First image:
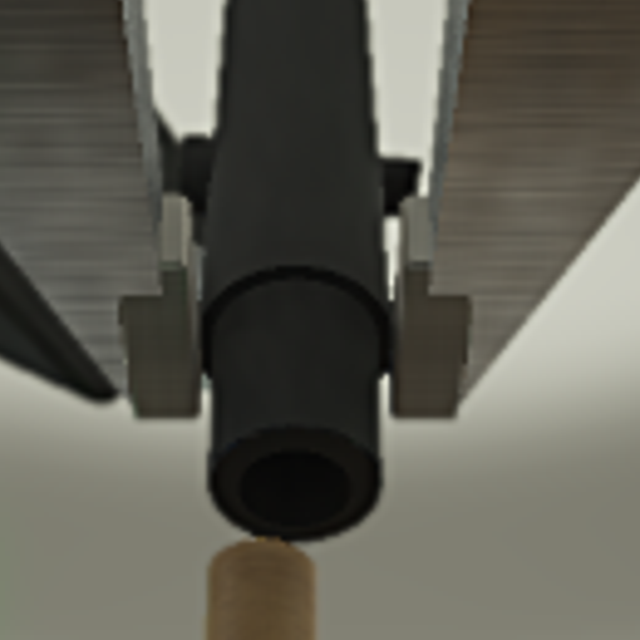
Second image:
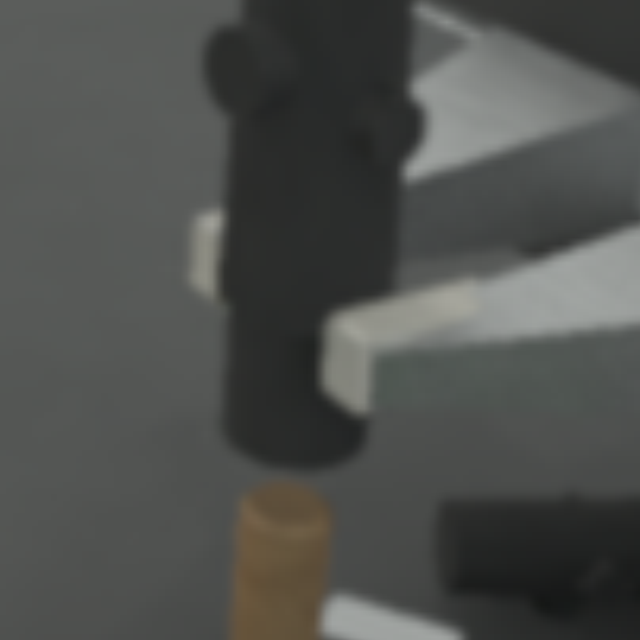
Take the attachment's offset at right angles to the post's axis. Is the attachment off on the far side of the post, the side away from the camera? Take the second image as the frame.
Yes
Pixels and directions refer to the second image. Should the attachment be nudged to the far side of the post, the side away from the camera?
No
